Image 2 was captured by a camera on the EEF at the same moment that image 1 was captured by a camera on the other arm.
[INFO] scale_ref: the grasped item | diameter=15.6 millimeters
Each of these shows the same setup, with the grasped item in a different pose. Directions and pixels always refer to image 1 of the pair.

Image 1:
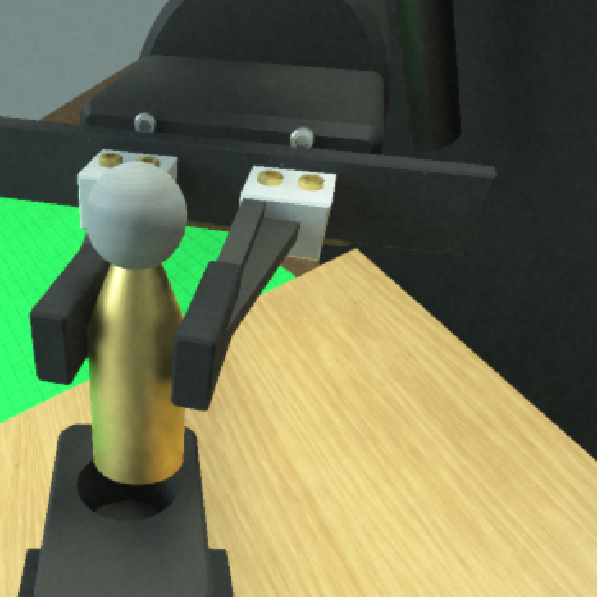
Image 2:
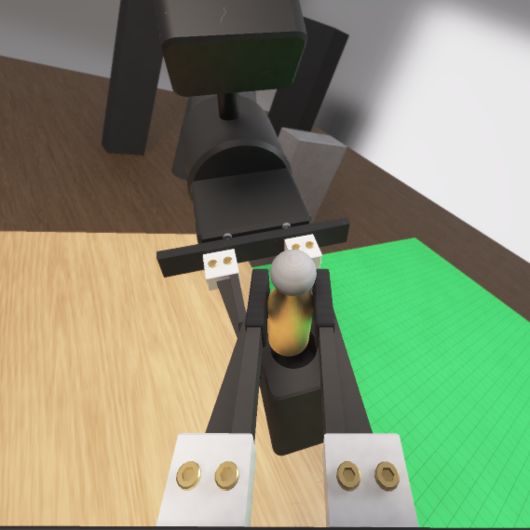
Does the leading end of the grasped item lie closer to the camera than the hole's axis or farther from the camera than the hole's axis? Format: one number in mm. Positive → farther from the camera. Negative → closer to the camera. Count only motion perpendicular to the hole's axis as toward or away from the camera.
-1
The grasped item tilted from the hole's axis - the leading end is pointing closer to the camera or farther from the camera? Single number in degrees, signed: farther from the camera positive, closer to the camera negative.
-6
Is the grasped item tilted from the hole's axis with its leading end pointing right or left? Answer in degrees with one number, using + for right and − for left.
+1
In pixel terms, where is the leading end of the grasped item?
(138, 459)
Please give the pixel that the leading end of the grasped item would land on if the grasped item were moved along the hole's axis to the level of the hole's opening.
(138, 485)

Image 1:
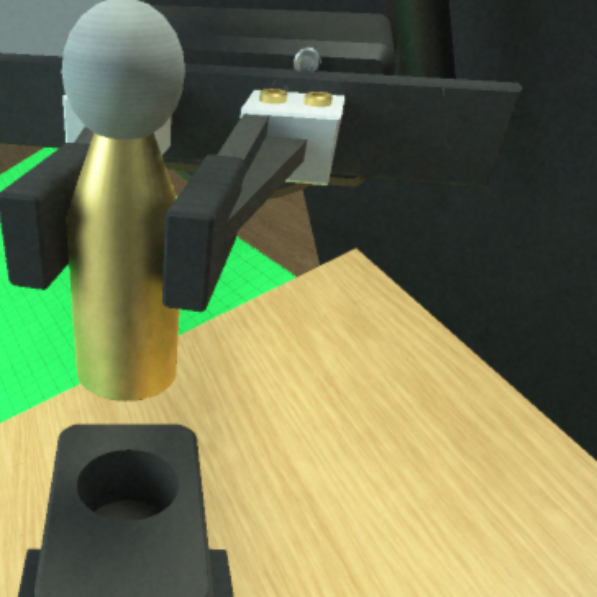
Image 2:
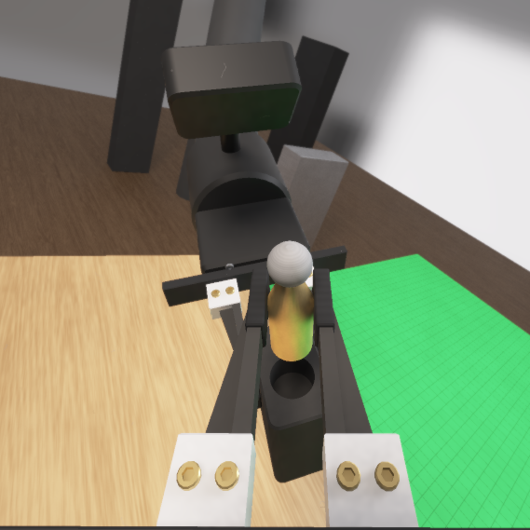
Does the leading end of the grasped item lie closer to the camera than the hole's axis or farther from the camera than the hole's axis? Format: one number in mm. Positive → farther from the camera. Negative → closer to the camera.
0
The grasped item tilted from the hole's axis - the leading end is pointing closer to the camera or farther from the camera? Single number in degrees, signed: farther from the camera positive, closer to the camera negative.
0
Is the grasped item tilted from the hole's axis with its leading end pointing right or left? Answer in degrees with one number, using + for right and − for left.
0
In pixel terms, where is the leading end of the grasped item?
(126, 373)
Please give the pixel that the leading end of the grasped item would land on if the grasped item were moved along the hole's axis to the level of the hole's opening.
(127, 483)

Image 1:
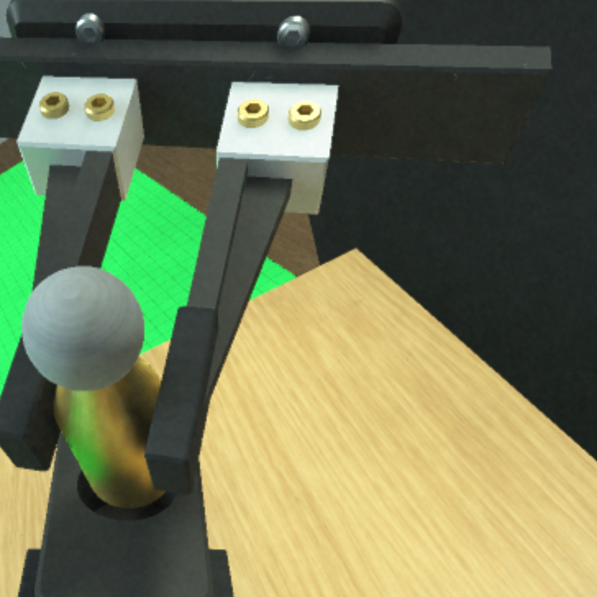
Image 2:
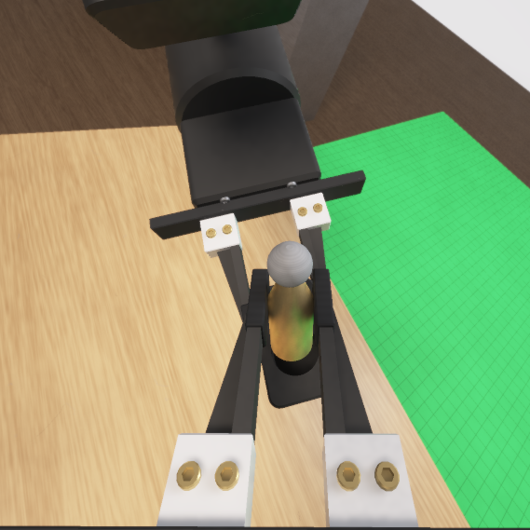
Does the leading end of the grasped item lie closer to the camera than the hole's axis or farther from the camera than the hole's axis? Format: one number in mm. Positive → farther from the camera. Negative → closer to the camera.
-2
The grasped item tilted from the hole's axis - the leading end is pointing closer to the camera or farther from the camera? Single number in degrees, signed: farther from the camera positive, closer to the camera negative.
+25
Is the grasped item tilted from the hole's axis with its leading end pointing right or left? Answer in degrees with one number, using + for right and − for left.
+8
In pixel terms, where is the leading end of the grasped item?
(131, 466)
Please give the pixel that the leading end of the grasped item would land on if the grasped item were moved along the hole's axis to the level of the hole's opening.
(131, 490)

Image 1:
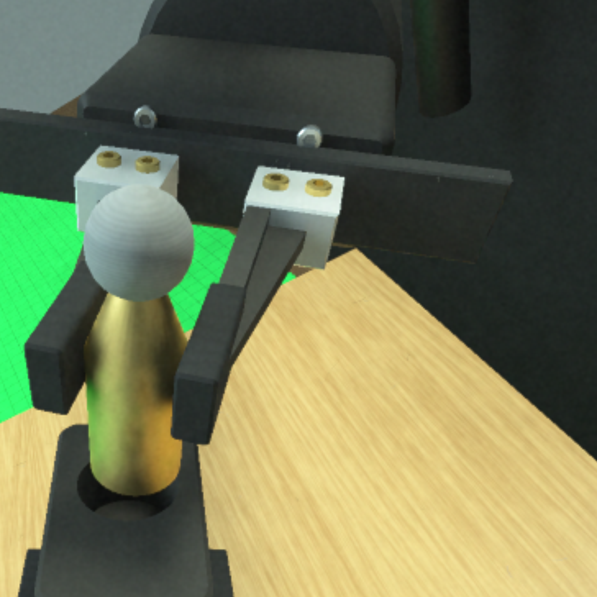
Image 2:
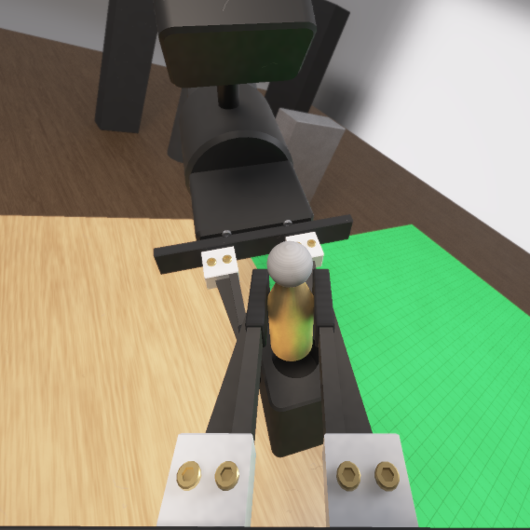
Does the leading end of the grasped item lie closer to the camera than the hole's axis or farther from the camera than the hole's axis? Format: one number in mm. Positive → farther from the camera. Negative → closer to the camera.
-2
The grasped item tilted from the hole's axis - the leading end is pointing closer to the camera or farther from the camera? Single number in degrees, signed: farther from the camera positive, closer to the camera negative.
+6
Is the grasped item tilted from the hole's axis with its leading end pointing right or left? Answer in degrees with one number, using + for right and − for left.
-1
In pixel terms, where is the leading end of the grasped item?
(135, 462)
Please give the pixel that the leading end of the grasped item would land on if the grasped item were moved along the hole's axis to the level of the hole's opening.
(135, 489)
